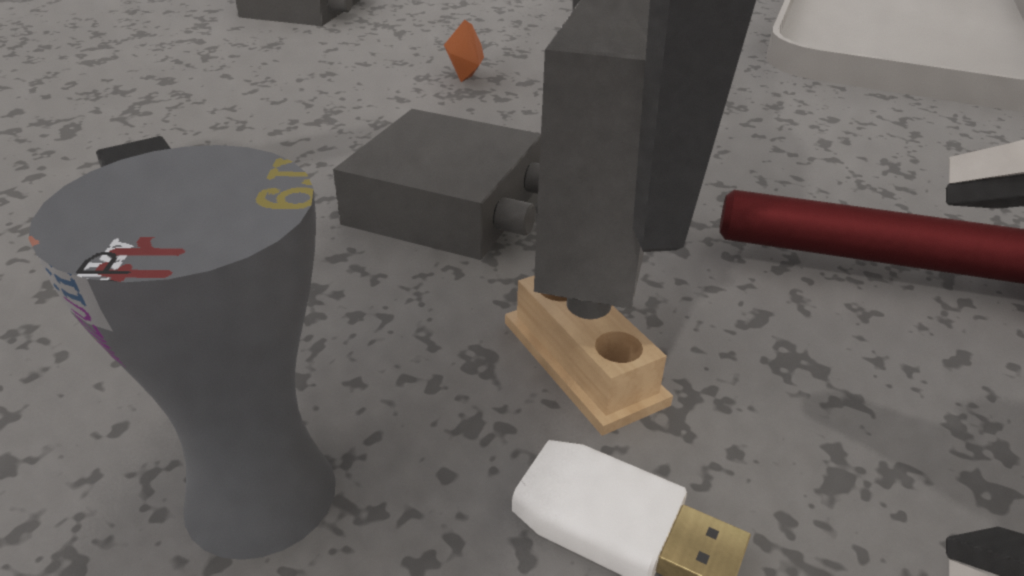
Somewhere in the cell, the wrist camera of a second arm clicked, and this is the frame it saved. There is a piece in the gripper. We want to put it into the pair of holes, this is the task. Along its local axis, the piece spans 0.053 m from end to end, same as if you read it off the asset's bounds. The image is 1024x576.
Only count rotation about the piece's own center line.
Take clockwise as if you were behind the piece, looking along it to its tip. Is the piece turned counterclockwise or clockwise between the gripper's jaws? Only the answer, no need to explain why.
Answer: clockwise
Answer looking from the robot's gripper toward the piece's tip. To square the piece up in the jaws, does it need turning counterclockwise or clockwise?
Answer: counterclockwise
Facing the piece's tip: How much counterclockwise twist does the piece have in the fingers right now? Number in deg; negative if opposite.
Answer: +22
